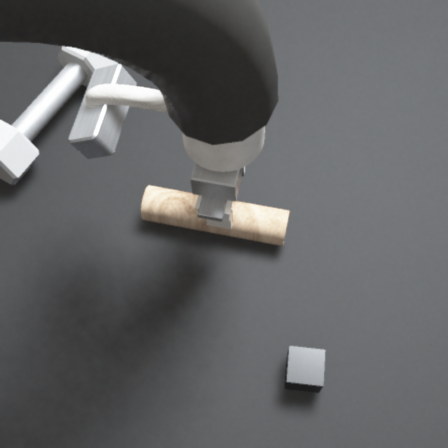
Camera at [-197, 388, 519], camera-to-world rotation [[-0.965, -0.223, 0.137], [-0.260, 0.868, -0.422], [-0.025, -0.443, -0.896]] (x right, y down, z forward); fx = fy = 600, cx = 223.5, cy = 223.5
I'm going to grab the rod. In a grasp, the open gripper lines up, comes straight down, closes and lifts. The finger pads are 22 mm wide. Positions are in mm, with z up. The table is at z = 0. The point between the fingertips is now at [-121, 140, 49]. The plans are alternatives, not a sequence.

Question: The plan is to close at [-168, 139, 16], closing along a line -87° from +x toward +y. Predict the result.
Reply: It's held firmly, and lifts cleanly.

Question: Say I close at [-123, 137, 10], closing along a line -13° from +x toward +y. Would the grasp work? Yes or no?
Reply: No

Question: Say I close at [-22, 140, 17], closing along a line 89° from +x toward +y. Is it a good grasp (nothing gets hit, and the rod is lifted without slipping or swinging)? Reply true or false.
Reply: false

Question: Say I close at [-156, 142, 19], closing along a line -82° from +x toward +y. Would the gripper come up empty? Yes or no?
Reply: No

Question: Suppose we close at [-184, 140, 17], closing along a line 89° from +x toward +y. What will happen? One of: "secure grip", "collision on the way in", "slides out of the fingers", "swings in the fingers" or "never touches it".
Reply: secure grip

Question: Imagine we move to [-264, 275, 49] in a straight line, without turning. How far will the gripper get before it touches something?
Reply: All the way

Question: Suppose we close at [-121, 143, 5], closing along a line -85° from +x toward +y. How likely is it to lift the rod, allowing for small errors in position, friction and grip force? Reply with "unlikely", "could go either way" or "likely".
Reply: likely

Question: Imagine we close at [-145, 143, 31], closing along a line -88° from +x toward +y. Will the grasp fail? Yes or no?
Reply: Yes

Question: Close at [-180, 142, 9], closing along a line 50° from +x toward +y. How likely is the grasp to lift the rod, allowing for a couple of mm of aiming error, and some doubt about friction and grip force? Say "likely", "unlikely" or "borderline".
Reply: unlikely

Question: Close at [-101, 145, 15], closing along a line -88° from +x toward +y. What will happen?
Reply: It's held firmly, and lifts cleanly.

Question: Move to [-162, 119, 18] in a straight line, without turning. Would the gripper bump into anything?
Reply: Yes

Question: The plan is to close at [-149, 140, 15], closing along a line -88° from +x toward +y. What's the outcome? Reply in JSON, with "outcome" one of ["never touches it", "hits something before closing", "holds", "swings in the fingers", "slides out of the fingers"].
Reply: {"outcome": "holds"}
